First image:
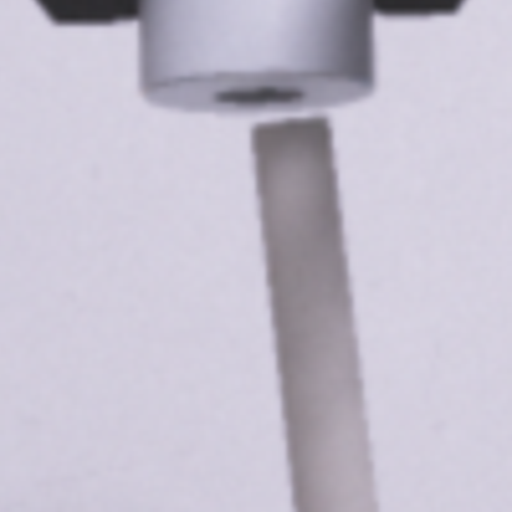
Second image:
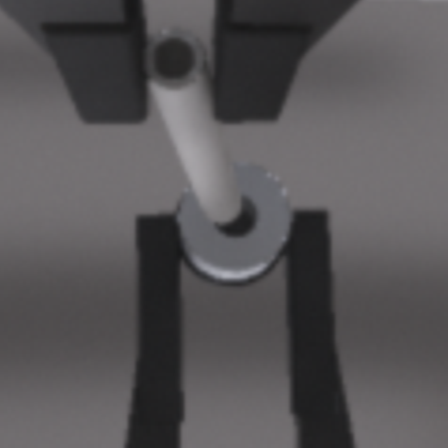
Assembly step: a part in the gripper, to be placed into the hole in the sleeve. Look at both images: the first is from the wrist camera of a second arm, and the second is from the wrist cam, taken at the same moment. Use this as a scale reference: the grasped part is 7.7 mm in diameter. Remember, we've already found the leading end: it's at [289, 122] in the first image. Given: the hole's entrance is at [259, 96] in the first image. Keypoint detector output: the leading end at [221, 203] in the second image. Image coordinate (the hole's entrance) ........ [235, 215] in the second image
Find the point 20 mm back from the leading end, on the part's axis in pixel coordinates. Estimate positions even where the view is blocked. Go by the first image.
[315, 336]

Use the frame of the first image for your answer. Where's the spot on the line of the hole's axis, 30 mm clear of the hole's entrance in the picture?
[267, 429]

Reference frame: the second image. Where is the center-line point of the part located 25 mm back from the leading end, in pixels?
[212, 176]

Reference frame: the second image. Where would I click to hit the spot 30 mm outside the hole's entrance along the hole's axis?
[243, 193]

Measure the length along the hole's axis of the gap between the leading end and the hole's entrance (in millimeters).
2

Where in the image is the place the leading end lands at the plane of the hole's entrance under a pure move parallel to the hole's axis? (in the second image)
[221, 205]

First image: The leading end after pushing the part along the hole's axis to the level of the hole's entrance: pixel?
[289, 99]

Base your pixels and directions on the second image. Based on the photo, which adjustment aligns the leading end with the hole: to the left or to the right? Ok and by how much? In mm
3 mm right

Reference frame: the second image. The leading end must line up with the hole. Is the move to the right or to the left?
Right

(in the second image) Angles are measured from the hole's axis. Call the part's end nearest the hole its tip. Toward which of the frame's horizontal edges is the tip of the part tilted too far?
Toward the bottom edge

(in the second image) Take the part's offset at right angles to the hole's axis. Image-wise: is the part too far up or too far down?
Too far up

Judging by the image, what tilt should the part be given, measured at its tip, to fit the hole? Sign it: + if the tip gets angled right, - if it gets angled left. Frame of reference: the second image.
-5°

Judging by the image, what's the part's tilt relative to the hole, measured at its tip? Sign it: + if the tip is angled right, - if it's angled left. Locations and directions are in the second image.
5°
